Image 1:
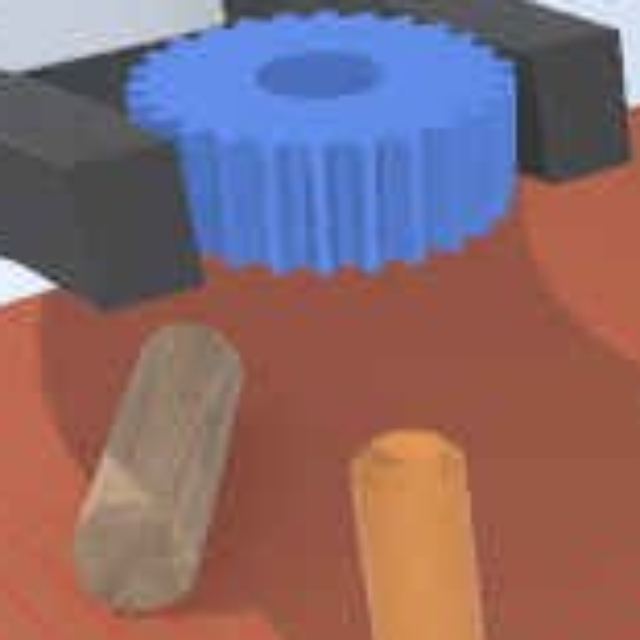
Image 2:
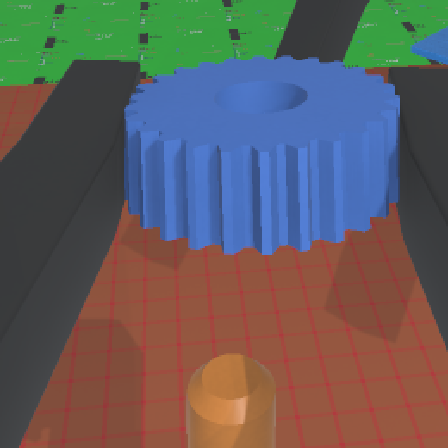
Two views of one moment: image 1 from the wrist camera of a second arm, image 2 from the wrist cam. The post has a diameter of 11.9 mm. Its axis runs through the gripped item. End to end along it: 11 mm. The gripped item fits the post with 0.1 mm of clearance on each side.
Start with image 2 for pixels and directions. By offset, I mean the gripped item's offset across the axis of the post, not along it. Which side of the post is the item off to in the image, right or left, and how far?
Right, 4.1 mm

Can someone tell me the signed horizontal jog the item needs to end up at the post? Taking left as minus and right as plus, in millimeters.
-4.1 mm

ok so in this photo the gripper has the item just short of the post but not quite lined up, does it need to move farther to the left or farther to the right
farther to the left

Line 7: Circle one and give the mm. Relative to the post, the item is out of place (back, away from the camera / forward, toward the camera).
Forward, toward the camera, 0.8 mm

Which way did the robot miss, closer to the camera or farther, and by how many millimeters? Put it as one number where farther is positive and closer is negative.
-0.8 mm

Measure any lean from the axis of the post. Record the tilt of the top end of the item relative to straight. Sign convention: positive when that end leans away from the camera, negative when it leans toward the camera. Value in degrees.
7°

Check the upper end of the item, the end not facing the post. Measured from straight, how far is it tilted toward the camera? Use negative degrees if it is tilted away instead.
-7°

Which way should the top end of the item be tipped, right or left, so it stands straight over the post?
It should be tipped right.
